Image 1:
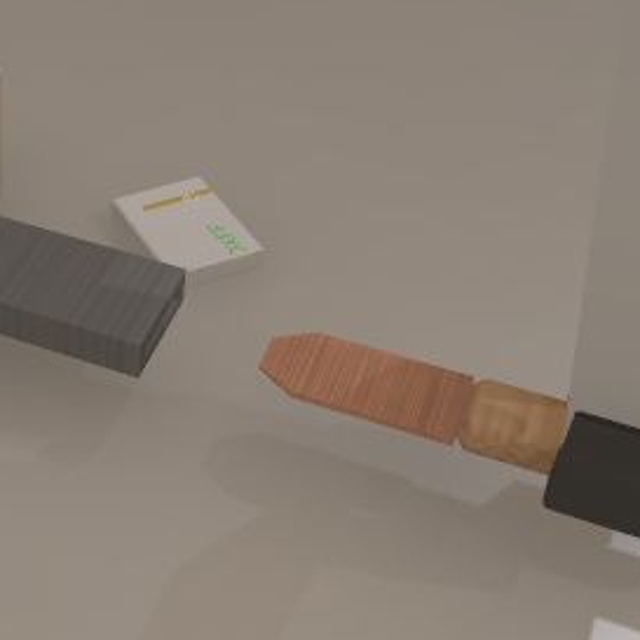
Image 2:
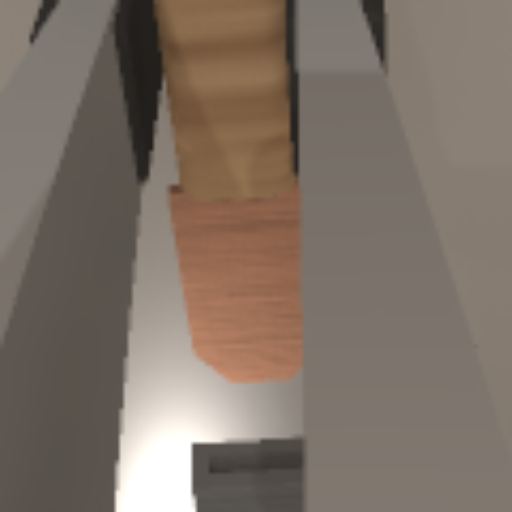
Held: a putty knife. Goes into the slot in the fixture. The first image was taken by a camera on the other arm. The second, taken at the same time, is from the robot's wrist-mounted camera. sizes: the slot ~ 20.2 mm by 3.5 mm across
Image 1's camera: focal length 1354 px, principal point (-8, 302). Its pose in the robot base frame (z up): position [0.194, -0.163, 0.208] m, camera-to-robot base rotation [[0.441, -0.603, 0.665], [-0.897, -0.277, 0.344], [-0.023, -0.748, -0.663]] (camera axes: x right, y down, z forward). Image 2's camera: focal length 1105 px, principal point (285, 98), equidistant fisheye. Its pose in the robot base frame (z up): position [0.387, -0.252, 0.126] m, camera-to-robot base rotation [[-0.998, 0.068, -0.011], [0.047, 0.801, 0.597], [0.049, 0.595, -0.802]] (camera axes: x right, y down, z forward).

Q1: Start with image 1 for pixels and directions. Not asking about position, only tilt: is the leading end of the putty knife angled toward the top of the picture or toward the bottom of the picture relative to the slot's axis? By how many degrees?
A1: 0°
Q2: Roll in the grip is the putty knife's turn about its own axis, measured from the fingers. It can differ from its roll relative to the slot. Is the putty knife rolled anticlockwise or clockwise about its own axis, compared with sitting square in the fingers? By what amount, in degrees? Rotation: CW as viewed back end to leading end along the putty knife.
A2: anticlockwise, 2°
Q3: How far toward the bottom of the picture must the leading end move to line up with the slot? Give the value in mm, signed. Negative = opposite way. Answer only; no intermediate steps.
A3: 0
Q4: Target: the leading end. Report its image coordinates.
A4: (265, 352)
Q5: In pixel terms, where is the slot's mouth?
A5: (162, 322)
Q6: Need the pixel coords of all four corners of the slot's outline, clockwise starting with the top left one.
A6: (180, 286), (179, 299), (144, 359), (145, 347)
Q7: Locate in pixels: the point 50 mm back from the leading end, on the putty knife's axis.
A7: (524, 428)
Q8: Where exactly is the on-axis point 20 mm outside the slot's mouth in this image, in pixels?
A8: (256, 350)
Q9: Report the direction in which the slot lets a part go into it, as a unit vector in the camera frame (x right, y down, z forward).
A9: [-0.90, -0.28, 0.34]
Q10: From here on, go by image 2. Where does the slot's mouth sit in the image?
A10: (269, 461)
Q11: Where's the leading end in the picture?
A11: (260, 379)
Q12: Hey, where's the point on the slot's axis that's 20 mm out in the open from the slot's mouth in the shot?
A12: (261, 386)
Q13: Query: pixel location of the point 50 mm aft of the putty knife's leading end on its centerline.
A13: (233, 115)
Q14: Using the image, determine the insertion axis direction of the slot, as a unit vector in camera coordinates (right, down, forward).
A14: [0.05, 0.80, 0.60]
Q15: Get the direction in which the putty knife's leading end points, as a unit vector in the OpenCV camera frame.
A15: [0.05, 0.80, 0.60]
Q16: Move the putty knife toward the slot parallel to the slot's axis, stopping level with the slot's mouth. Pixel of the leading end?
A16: (269, 462)
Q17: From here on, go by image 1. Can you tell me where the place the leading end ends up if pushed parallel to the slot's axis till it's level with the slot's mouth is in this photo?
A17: (162, 321)
